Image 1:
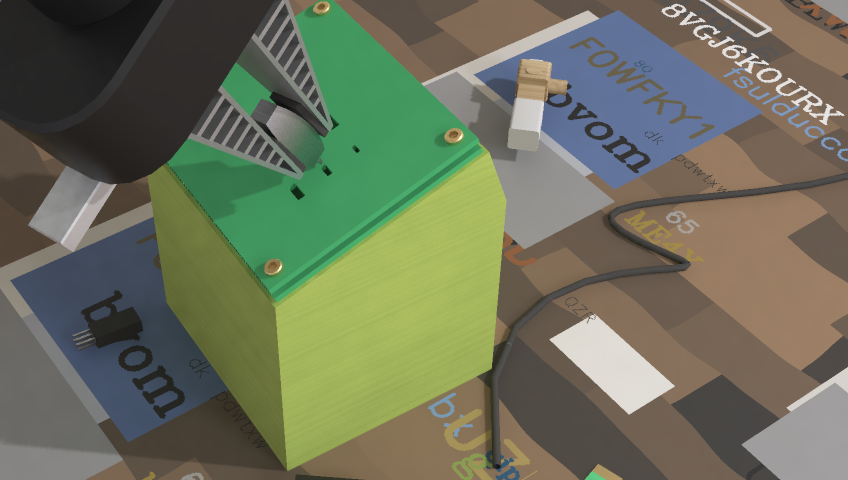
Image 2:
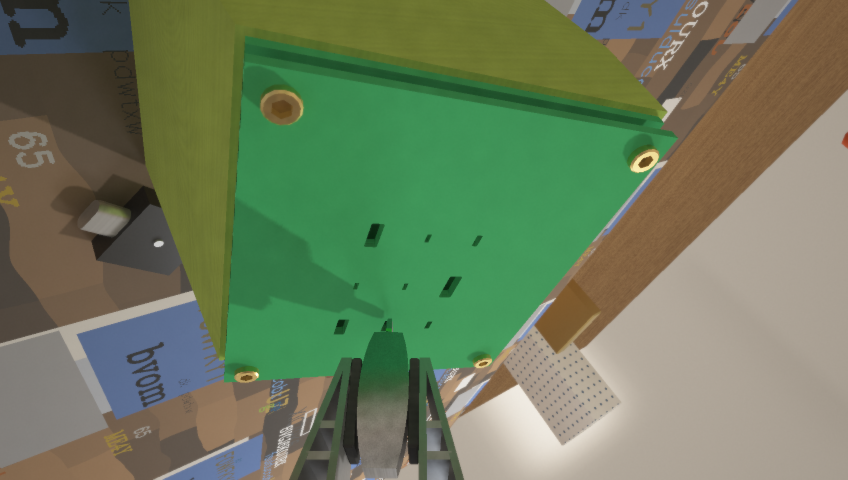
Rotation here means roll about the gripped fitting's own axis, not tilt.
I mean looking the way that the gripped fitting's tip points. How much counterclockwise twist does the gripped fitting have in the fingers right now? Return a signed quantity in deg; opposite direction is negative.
0.0
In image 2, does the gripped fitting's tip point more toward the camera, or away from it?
away
